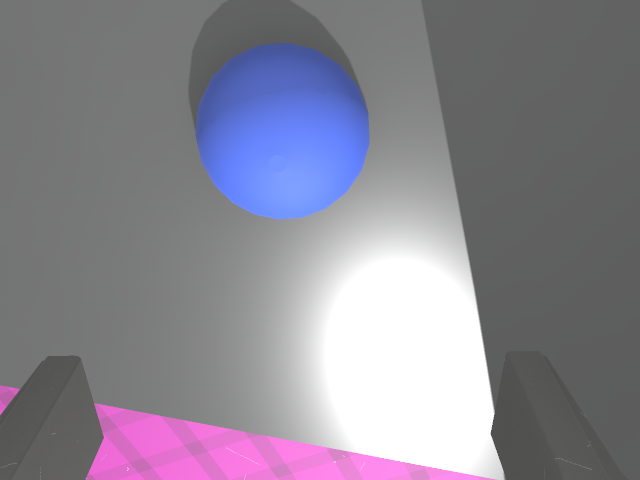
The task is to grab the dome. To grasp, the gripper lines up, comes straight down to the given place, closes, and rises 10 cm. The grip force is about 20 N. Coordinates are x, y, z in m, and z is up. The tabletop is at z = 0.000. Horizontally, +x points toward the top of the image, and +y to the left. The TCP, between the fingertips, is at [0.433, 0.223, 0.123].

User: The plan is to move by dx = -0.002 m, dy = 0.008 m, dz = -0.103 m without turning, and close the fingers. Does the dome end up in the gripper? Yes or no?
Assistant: No

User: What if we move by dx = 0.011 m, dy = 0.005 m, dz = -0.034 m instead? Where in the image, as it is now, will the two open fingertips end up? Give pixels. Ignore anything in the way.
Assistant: [117, 267] and [446, 263]

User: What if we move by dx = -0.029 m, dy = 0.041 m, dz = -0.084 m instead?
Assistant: [82, 288] and [308, 286]
